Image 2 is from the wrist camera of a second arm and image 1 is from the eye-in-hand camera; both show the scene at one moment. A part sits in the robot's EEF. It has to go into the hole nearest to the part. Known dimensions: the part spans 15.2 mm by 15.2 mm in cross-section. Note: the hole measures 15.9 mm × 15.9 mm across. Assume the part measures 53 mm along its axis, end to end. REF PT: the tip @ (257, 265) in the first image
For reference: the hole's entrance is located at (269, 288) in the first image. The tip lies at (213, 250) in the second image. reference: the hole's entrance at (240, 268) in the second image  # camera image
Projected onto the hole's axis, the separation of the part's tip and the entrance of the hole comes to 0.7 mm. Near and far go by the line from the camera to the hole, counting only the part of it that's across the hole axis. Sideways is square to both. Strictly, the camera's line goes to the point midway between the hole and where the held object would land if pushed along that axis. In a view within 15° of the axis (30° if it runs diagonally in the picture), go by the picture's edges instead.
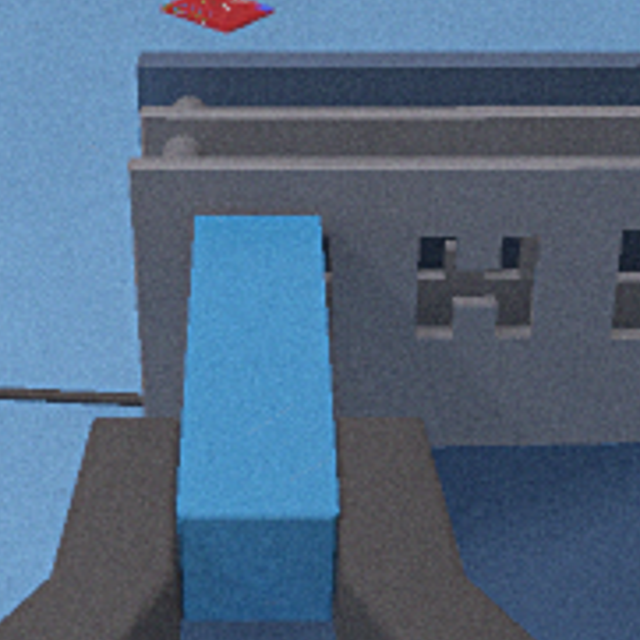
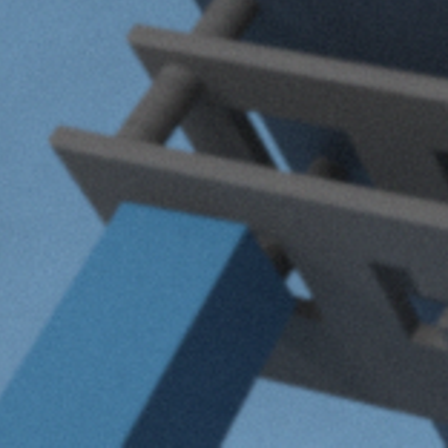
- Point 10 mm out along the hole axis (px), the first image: (266, 332)
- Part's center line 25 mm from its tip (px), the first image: (257, 390)
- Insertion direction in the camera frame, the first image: [0.03, -0.40, 0.92]
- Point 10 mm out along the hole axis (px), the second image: (189, 348)
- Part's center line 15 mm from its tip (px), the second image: (139, 378)
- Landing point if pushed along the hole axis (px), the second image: (216, 244)
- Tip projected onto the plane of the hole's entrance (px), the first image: (257, 262)
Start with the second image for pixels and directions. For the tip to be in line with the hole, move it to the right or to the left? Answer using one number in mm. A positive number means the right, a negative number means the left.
3.4
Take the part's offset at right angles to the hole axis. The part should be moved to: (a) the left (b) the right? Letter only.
b
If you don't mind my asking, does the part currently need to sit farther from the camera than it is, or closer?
farther
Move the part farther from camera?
Yes
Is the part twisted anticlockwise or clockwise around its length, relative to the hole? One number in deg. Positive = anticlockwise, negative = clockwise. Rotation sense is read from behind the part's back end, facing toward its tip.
-1
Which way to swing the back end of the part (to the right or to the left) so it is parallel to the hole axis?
Left
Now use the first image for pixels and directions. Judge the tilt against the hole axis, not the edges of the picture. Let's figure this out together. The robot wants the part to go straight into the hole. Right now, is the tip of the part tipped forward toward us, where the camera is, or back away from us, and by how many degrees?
Forward toward us, 2 degrees.
